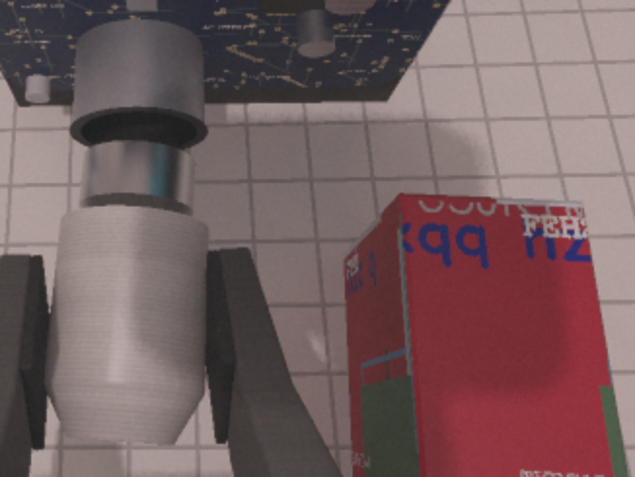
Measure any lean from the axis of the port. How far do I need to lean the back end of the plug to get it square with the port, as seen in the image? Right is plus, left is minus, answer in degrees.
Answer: 3.4°

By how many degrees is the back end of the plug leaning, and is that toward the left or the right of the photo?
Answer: 3.4°, toward the left.

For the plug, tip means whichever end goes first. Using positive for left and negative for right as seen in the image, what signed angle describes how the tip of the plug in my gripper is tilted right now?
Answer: -3.4°

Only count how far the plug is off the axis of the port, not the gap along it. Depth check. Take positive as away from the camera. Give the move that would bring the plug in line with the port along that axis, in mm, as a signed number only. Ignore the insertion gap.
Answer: -4

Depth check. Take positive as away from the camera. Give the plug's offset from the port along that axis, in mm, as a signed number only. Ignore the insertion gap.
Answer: +4
